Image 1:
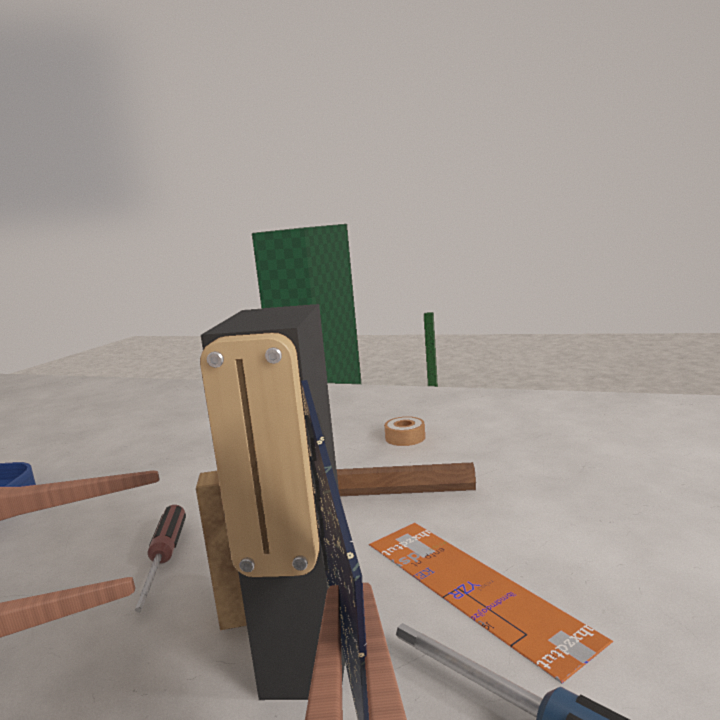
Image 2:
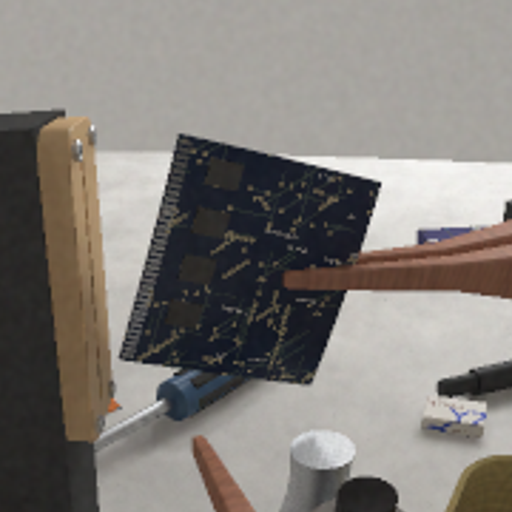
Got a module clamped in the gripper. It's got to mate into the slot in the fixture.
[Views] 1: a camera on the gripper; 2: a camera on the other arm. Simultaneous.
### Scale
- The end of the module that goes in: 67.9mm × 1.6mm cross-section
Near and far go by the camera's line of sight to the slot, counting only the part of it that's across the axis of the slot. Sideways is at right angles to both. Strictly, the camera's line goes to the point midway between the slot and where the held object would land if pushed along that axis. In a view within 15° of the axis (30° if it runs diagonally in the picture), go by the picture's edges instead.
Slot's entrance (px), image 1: (253, 461)
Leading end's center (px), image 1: (314, 473)
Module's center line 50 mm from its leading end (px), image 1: (349, 620)
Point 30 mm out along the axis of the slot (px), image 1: (225, 507)
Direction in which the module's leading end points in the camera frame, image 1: [-0.23, -0.50, 0.83]
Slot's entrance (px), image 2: (92, 282)
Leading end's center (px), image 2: (148, 251)
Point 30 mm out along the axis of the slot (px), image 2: (212, 281)
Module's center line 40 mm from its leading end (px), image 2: (277, 275)
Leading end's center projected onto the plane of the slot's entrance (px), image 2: (107, 252)
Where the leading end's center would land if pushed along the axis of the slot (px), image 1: (320, 457)

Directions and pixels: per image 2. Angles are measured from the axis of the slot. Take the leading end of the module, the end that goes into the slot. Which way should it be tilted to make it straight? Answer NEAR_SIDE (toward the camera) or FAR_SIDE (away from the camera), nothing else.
FAR_SIDE

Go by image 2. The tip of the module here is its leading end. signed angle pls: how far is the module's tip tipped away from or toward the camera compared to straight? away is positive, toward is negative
-22°

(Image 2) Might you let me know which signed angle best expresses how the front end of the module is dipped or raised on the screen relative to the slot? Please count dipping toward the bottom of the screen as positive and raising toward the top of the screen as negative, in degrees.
-11°

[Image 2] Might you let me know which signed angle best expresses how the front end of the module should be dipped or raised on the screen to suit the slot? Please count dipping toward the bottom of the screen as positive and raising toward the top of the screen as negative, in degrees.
+11°

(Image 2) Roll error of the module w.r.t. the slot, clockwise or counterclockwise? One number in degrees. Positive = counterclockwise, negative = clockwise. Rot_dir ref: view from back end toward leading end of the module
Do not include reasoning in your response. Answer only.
-1

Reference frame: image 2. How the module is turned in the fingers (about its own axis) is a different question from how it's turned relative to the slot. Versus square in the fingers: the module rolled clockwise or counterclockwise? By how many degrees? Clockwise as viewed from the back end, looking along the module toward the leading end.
Clockwise, 1°

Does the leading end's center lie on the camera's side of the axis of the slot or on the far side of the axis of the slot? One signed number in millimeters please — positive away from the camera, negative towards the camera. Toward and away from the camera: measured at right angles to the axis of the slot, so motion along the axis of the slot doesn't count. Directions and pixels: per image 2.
21

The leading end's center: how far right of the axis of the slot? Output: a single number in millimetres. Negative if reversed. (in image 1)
19

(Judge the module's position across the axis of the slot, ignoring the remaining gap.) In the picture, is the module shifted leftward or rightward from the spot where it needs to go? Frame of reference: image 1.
It's shifted rightward.
